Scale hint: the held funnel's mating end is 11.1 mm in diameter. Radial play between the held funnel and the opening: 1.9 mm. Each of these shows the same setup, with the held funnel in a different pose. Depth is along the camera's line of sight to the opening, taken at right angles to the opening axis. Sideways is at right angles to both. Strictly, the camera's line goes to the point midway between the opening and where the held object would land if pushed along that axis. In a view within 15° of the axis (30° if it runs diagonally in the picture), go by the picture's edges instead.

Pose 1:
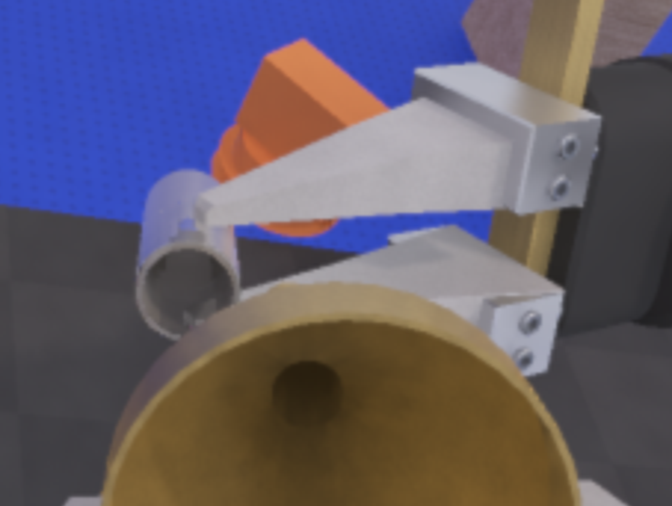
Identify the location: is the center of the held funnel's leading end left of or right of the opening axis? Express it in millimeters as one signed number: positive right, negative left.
15.6

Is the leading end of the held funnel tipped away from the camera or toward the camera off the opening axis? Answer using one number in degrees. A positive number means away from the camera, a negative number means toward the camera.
0
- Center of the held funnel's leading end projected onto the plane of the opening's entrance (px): (284, 291)

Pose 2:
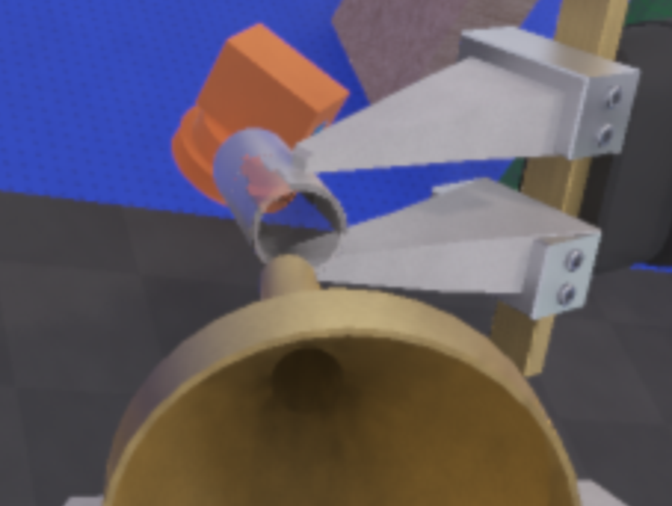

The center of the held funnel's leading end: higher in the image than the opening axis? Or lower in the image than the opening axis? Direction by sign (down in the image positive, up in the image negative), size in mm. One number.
0.1

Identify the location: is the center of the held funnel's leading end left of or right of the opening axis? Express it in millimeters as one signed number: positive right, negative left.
-7.4

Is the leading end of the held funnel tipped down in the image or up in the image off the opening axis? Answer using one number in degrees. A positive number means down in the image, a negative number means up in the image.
-4
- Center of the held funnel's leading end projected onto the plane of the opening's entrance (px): (258, 233)

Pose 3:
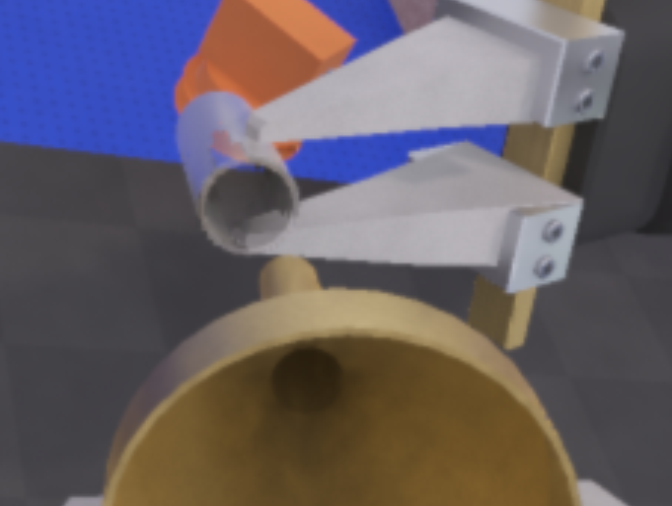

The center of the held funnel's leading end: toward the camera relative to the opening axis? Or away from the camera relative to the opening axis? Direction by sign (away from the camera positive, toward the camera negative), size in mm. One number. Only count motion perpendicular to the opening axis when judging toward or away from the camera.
7.3

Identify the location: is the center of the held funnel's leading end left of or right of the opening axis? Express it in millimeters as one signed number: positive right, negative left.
1.1
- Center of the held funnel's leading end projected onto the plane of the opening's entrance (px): (270, 242)

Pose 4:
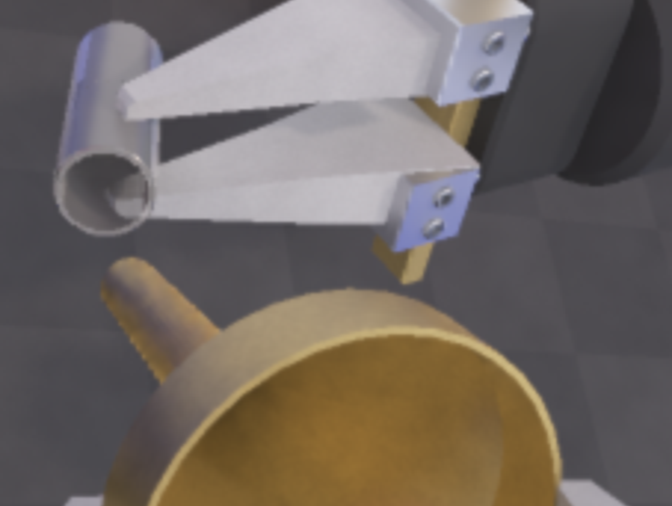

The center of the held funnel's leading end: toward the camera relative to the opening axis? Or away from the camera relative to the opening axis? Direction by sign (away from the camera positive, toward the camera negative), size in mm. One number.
1.2

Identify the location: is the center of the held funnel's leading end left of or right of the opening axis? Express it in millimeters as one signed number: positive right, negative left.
5.1

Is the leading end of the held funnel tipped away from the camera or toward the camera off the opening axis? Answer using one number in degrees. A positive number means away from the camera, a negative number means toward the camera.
13
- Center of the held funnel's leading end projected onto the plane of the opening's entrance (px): (134, 202)

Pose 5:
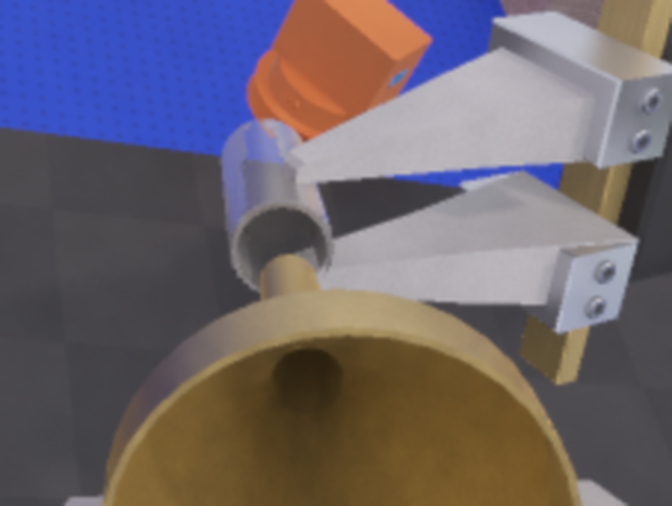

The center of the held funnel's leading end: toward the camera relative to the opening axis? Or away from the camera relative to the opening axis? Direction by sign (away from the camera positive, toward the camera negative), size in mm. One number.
0.0

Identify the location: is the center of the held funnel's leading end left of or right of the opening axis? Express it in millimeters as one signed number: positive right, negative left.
0.0

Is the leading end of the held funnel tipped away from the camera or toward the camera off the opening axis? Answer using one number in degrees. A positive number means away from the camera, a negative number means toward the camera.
0
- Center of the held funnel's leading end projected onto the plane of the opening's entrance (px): (281, 250)
